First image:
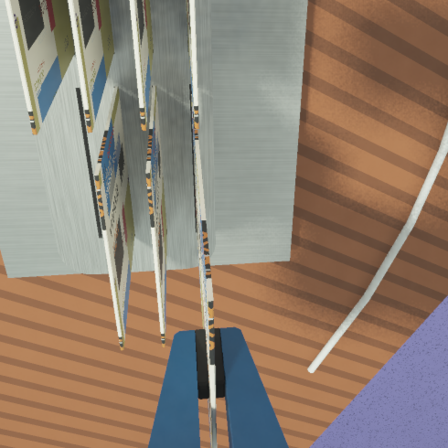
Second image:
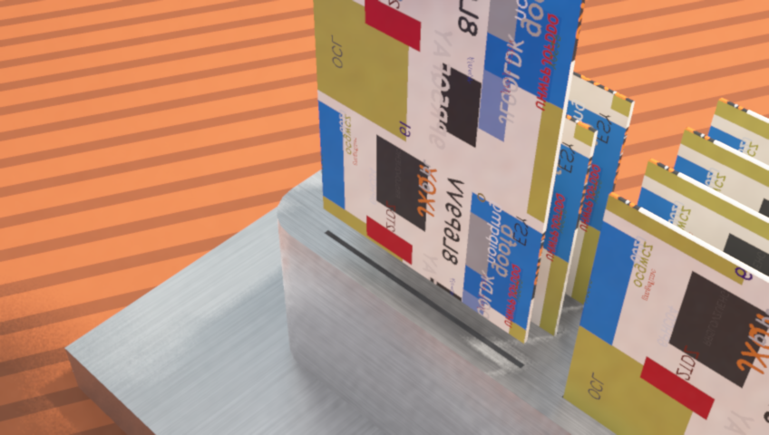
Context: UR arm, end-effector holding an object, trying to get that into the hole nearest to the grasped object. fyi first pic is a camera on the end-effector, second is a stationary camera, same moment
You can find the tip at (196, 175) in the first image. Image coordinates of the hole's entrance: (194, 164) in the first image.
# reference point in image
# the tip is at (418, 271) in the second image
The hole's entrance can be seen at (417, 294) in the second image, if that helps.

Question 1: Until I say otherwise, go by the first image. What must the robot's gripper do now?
It's lined up and straight, so slide it straight in.
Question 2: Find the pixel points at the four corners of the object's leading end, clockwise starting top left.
(191, 98), (194, 98), (199, 241), (197, 241)
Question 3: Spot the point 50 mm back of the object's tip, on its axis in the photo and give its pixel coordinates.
(203, 281)
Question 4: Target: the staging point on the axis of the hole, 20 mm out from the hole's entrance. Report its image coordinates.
(197, 197)
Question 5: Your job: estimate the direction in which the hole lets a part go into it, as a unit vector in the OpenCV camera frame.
[-0.11, -0.52, 0.84]
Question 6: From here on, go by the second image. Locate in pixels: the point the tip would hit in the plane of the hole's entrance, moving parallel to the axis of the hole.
(417, 295)
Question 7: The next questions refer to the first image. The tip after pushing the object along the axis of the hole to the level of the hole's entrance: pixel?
(195, 164)
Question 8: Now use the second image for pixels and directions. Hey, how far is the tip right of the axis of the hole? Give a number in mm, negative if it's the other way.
-0.1
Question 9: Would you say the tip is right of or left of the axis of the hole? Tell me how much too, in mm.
Left, 0.1 mm
